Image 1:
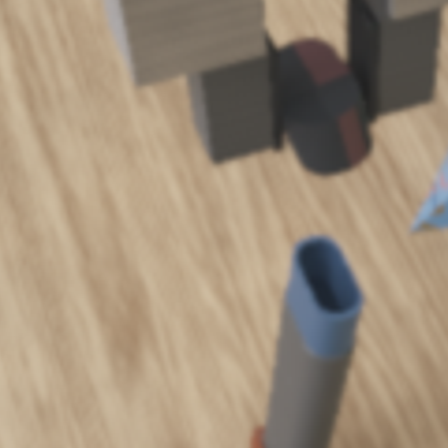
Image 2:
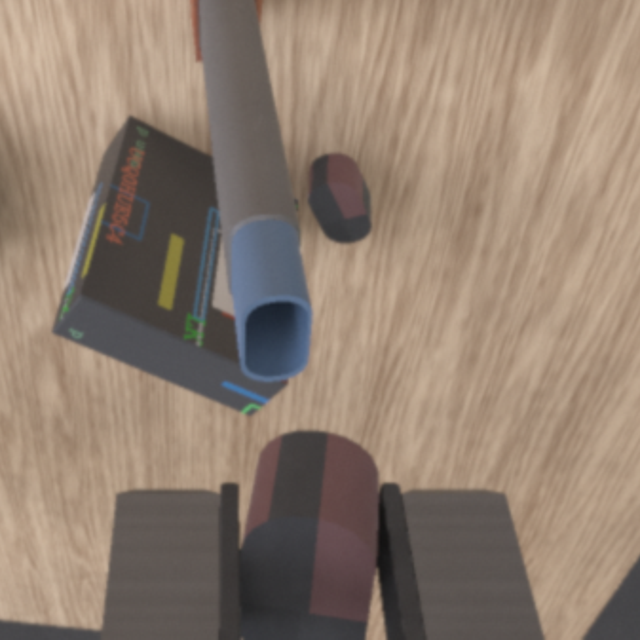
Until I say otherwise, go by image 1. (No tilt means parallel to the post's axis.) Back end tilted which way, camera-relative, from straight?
Away from the camera.
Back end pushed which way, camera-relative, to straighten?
Toward the camera.
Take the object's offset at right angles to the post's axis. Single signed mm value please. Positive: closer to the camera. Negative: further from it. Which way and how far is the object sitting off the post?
-9.5
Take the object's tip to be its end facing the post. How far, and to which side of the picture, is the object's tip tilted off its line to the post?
19.5° to the right
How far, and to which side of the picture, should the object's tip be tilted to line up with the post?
19.5° to the left
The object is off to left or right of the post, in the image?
Left
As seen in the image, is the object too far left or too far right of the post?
Too far left
